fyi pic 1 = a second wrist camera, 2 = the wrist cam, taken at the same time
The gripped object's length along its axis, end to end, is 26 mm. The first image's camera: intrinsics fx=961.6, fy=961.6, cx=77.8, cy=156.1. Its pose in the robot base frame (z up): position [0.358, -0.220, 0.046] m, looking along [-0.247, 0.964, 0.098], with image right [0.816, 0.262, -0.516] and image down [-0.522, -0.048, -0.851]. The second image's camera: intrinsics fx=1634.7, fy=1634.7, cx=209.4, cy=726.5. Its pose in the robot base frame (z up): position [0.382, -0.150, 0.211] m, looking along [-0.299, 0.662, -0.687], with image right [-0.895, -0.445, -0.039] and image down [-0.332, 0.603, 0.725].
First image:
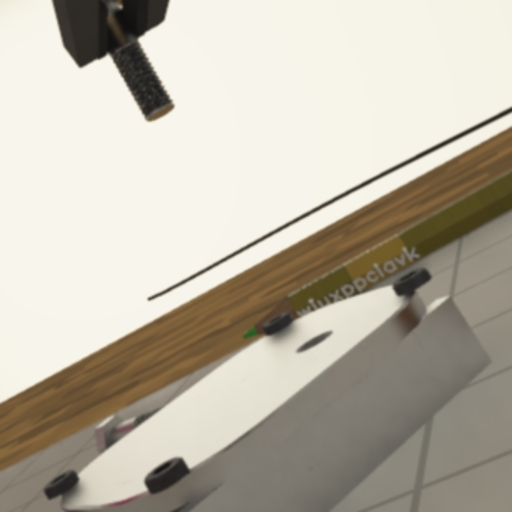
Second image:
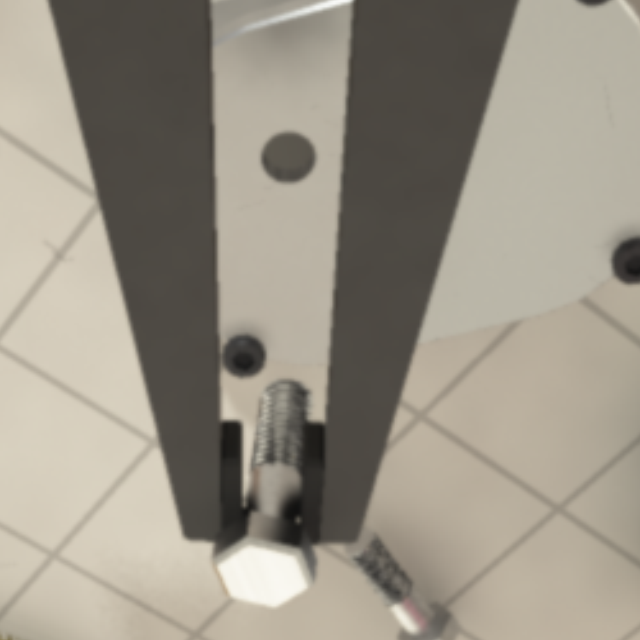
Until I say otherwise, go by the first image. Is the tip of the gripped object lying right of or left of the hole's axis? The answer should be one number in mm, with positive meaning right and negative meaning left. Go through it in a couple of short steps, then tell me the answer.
Tip at (161, 113), hole at (314, 341)
Gap along the axis ≈ 45.2 mm
Pushed straight in, it lands at (302, 342)
Its miss has a component of 10.3 px left
Scale that way ≈ 6.1 px/mm
Offset = 10.3 / 6.1 = 1.7 mm
Final answer: -1.7

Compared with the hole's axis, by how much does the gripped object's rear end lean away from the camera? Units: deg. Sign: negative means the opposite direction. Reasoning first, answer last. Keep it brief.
If it were straight, the gripped object would be seen about 95° from end-on
It's seen about 104° from end-on
Its rear end leans 104 - 95 = 9° away from the camera, so its tip points towards the camera
Final answer: 9

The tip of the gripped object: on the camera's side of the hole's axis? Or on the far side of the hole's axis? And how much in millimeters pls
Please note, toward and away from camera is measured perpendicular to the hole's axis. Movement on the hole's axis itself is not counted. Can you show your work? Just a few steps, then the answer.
The first image: tip at (161, 113), hole at (314, 341)
The second image: tip at (287, 397), hole at (288, 157)
Let g be the gap along the axis, d the offset away from the first image's camera, and s the offset to the right in the first image
s ≈ -1.7 mm
In the first image it looks 45.2 mm out along the axis: 0.98 g + 0.18 d = 45.2
In the second image it looks 24.8 mm out along the axis: 0.46 g + 0.84 d - 0.29 s = 24.8
Solving: g = 45.4 mm, d = 4.1 mm
Final answer: 4.1 mm to the far side
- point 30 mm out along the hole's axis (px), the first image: (216, 184)
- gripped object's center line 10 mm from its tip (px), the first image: (133, 65)
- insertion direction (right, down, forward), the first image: [0.52, 0.85, -0.10]
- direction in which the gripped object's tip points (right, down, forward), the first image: [0.45, 0.86, -0.25]
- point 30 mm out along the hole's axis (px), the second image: (287, 285)
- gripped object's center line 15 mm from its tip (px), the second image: (273, 496)
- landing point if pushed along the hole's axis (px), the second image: (289, 191)

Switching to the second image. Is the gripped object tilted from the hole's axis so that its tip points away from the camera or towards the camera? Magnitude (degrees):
8° towards

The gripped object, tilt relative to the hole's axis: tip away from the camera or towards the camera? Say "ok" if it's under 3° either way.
towards
